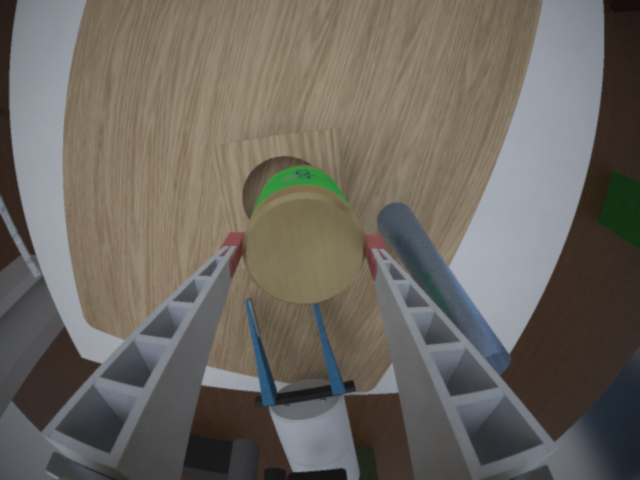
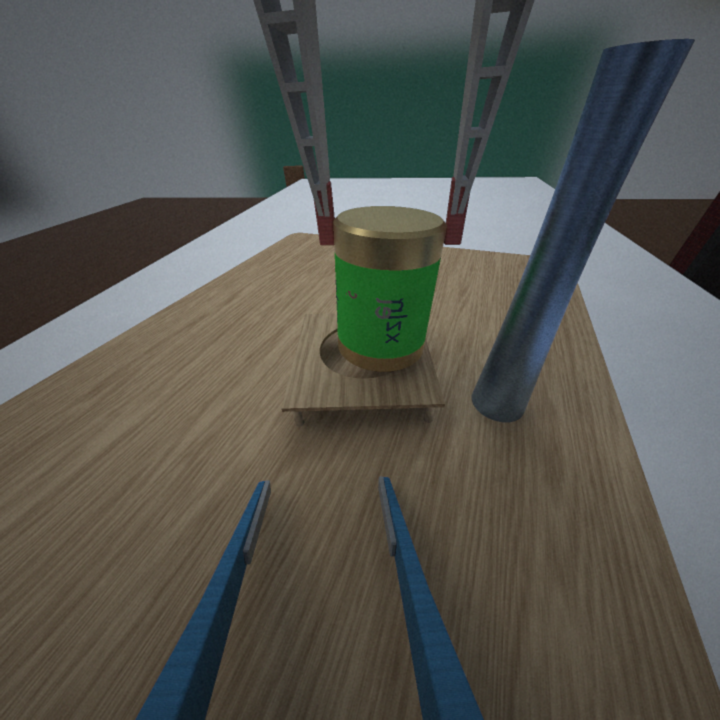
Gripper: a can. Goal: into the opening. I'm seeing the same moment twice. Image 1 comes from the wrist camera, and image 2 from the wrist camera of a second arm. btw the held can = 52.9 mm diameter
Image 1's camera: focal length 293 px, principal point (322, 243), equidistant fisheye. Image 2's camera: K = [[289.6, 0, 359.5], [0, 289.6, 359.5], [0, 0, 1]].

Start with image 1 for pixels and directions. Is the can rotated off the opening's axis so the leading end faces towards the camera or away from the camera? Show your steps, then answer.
If it were straight, the can would be seen about 19° from end-on
It's seen about 17° from end-on
Its back end leans 19 - 17 = 2° towards the camera, so its leading end points away from the camera
Answer: away

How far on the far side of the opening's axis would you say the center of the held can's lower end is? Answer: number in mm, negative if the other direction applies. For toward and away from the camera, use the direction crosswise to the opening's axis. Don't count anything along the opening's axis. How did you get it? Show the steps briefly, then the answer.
Image 1: leading end at (300, 203), opening at (285, 199)
Image 2: leading end at (380, 346), opening at (364, 347)
Let g be the gap along the axis, d the offset away from image 1's camera, and s the offset to the right in image 1
s ≈ 10.7 mm
In image 1 it looks 0.4 mm out along the axis: 0.32 g + 0.94 d - 0.08 s = 0.4
In image 2 it looks 0.2 mm out along the axis: 0.78 g - 0.59 d - 0.18 s = 0.2
Solving: g = 3.0 mm, d = 0.3 mm
Answer: 0.3

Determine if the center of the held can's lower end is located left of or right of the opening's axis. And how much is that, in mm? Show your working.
Leading end at (300, 203), opening at (285, 199)
Gap along the axis ≈ 3.0 mm
Pushed straight in, it lands at (301, 202)
Its miss has a component of 16.2 px right
Scale that way ≈ 1.52 px/mm
Offset = 16.2 / 1.52 = 10.7 mm
Answer: right, 10.7 mm
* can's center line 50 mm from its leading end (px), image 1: (303, 233)
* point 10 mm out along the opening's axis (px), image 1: (283, 204)
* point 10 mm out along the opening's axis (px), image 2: (363, 334)
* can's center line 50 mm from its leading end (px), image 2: (386, 268)
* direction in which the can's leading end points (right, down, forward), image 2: [-0.02, 0.78, 0.63]
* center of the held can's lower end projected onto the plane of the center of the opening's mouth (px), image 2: (380, 349)

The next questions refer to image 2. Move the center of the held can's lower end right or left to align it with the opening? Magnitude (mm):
left, 10.2 mm

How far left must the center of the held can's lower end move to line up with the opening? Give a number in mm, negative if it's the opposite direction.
10.2

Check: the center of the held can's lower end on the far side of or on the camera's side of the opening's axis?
camera's side
